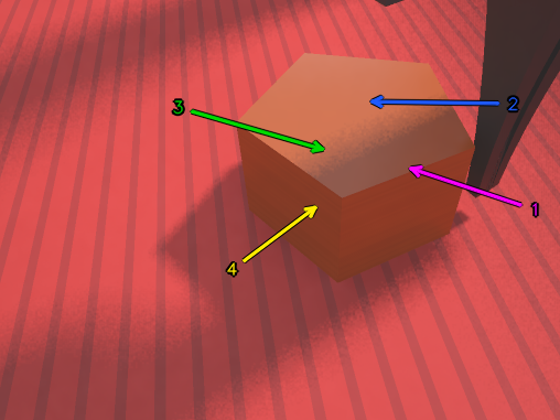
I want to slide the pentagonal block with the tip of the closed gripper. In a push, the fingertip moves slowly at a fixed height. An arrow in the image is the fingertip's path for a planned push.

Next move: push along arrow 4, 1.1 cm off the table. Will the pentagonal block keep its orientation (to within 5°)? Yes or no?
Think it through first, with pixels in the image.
The push goes from (244, 260) to (315, 207).
In the image, it goes mostly right.
The center of mass is at (353, 157). Projected to the push's height, it's at (352, 176).
The push's line passes through the center of mass.
Pushing right, through the center of mass, slides it with almost no turn.
Answer: Yes
